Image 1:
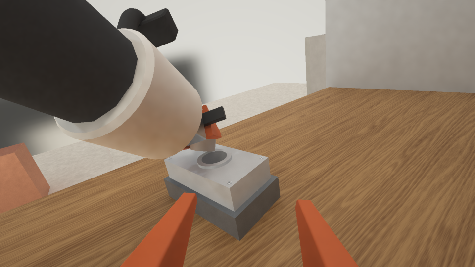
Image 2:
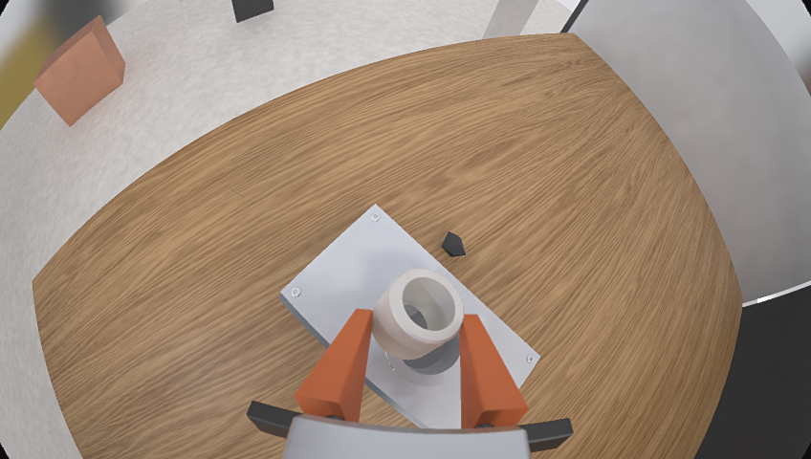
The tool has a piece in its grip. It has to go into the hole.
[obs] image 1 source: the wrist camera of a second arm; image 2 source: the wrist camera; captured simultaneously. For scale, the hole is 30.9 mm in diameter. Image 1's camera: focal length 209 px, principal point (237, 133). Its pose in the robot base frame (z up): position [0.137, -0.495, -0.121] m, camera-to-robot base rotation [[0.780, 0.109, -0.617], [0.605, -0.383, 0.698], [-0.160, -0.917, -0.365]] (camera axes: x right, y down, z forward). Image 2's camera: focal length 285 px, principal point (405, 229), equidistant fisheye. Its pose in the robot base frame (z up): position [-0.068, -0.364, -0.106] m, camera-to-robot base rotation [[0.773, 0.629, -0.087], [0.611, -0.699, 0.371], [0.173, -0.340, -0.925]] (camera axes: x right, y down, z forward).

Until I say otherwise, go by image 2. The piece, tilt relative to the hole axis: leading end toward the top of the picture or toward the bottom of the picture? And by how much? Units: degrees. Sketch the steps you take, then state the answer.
Leading end at (404, 325)
20 mm back along its center line: (426, 306)
If it were straight, that would be at (414, 324)
The difference has a component of 18.2 px toward the top of the picture
At about 2.73 px/mm, that's 18.2 / 2.73 = 6.7 mm
Its back end leans asin(6.7 / 20) = 20° that way, so its leading end points toward the bottom of the picture
=> 20 degrees down
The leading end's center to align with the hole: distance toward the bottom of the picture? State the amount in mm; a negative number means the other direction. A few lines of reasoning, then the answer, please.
Leading end at (404, 325), hole at (431, 342)
Gap along the axis ≈ 8.2 mm
Pushed straight in, it lands at (401, 325)
Its miss has a component of 17.1 px toward the top of the picture
Scale that way ≈ 2.16 px/mm
Offset = 17.1 / 2.16 = 7.9 mm
=> 7.9
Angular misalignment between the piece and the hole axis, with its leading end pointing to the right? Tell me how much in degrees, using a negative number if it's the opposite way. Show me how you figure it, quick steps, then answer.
Leading end at (404, 325)
20 mm back along its center line: (426, 306)
If it were straight, that would be at (414, 324)
The difference has a component of 12.8 px to the right
At about 2.7 px/mm, that's 12.8 / 2.7 = 4.7 mm
Its back end leans asin(4.7 / 20) = 14° that way, so its leading end points to the left
=> -14
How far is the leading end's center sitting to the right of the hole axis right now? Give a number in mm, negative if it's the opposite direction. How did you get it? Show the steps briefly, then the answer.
Leading end at (404, 325), hole at (431, 342)
Gap along the axis ≈ 8.2 mm
Pushed straight in, it lands at (401, 325)
Its miss has a component of 29.5 px to the left
Scale that way ≈ 2.16 px/mm
Offset = 29.5 / 2.16 = 13.7 mm
=> -13.7
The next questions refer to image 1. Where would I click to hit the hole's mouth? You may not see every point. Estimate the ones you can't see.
(214, 157)
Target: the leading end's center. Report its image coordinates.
(202, 149)
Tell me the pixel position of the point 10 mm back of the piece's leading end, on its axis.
(203, 141)
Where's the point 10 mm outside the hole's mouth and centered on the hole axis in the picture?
(212, 149)
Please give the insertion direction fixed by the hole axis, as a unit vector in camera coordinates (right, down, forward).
[0.16, 0.92, 0.36]
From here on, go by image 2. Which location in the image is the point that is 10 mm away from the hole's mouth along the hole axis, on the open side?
(437, 343)
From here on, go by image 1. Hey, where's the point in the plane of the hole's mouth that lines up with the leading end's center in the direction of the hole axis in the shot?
(204, 155)
